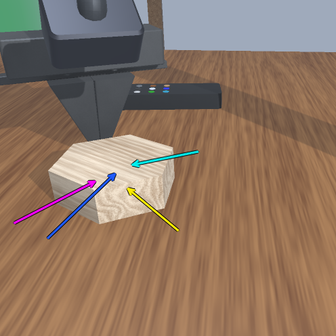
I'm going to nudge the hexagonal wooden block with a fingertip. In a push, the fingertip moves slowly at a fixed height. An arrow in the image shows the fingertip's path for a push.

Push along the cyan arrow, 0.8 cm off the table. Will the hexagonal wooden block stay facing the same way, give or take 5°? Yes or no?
No
